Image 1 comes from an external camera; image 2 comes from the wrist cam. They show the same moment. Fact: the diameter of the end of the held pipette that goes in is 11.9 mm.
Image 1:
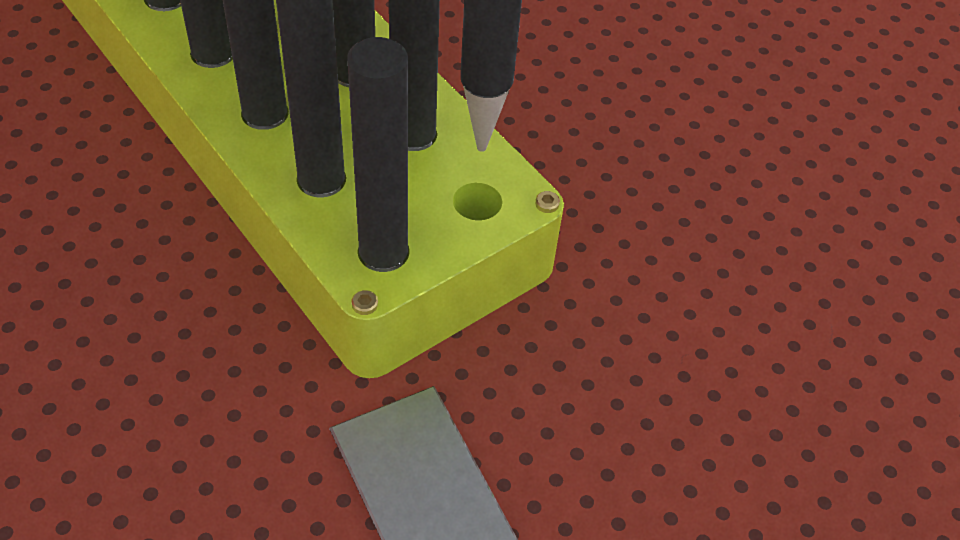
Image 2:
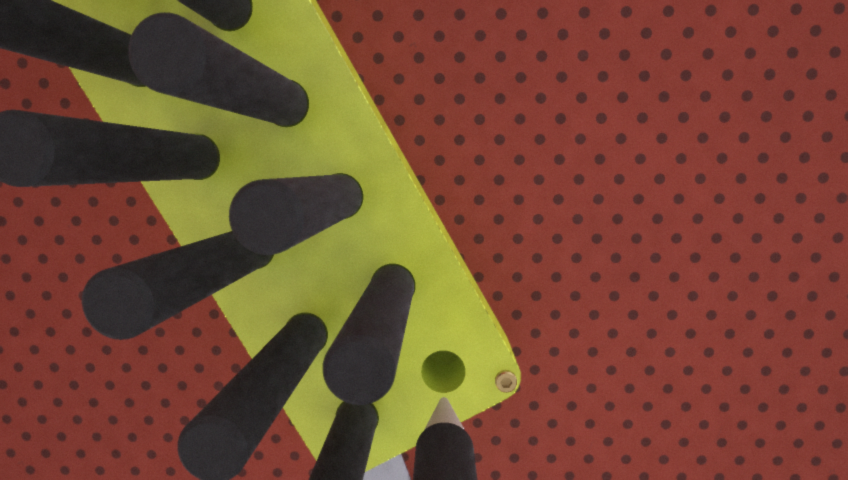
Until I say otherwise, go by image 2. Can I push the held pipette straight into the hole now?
Yes. It's lined up and straight, so guide it straight in.
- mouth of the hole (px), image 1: [477, 201]
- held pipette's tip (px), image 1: [481, 148]
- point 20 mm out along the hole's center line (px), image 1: [481, 150]
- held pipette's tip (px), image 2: [443, 401]
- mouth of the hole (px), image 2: [443, 371]
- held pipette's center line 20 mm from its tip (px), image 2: [444, 439]
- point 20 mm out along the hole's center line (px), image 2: [443, 400]
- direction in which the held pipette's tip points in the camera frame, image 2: [0.03, -0.14, 0.99]
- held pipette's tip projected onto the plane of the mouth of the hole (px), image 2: [443, 371]
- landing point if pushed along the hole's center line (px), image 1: [477, 201]
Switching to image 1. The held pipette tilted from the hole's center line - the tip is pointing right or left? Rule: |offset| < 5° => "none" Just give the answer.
none
